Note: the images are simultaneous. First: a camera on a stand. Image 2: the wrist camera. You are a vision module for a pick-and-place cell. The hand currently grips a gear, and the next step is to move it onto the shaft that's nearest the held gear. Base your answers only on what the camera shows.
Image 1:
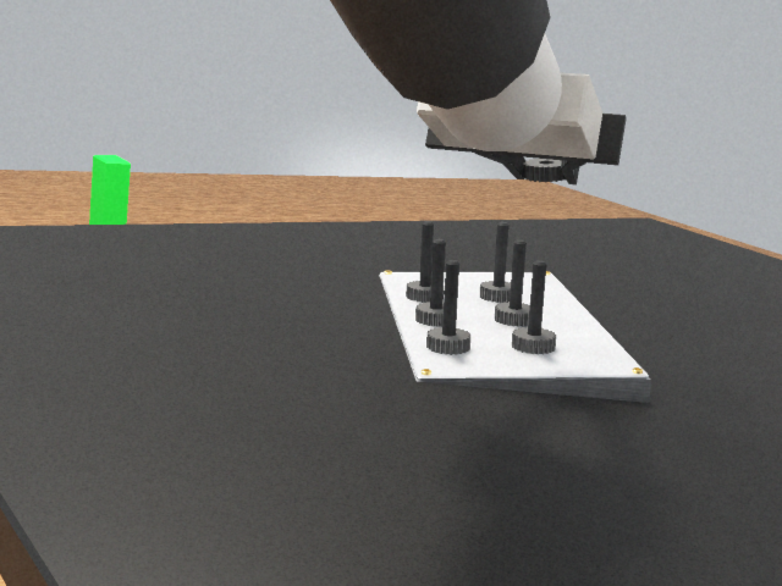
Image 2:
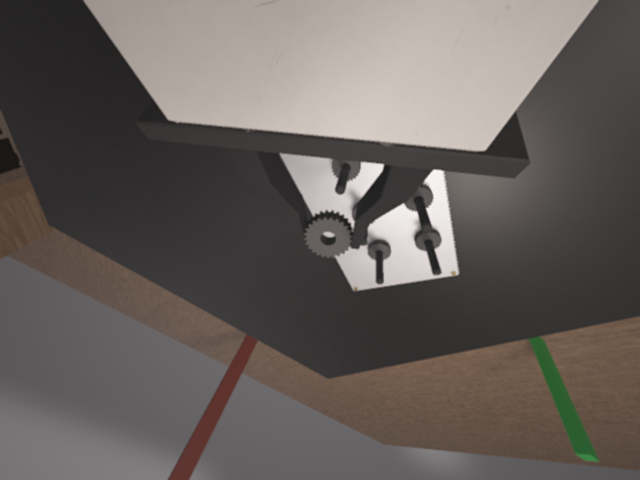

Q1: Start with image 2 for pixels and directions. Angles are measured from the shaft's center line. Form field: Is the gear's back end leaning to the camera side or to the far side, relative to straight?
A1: The back end leans 5° to the camera side.
